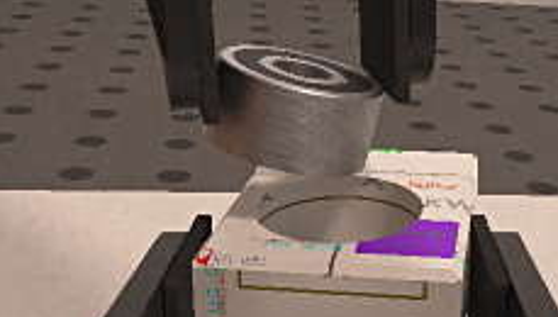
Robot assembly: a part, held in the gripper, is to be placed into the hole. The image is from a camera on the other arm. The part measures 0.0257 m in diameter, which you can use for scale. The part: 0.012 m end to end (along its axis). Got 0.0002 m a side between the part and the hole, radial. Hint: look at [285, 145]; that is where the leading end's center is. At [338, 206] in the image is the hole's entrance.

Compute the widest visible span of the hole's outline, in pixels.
169

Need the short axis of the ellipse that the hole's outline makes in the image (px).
68

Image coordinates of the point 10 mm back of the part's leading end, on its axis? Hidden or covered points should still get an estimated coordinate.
[299, 84]

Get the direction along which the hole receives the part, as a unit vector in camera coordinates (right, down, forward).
[0.01, 0.96, 0.29]

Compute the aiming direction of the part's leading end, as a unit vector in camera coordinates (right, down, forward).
[-0.24, 0.94, 0.23]

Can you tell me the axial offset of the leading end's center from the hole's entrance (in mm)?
8.4

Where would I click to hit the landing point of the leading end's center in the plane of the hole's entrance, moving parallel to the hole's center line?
[287, 195]

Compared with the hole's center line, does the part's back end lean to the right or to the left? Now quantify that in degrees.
15° right

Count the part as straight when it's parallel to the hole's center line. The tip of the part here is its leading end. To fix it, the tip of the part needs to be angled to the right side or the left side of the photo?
It needs to be angled to the right side.

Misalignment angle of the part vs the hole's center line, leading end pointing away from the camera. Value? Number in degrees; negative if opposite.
-3

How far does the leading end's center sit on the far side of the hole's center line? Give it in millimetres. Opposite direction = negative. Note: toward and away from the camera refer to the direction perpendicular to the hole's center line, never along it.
5.1
